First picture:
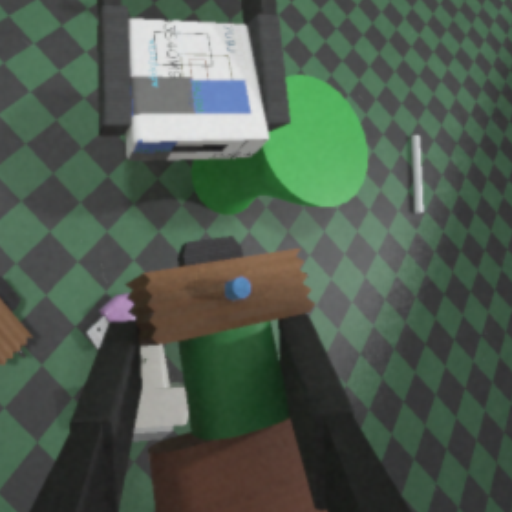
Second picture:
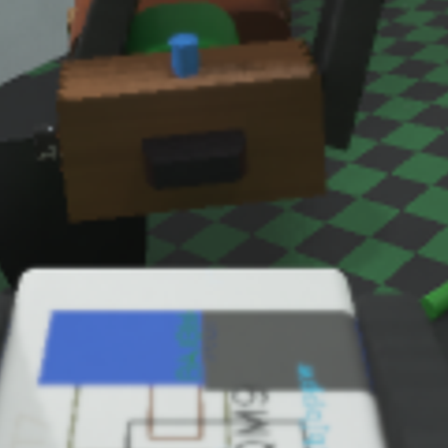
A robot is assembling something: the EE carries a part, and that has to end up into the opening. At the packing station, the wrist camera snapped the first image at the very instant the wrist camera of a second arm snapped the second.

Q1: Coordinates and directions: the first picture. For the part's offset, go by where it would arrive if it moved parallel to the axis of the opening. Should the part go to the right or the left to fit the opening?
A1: It should go to the right.
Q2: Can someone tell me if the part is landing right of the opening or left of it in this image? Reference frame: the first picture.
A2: It's landing left of it.
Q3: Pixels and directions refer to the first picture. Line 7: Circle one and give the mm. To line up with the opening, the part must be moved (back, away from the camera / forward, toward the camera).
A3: Back, away from the camera, 4.3 mm
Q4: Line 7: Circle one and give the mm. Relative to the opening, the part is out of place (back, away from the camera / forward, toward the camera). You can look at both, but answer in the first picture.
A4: Forward, toward the camera, 4.3 mm
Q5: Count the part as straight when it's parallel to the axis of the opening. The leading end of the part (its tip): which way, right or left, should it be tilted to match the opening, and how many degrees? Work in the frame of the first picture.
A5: Right, 3°
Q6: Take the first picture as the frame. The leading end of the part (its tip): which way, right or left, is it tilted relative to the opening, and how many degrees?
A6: Left, 3°
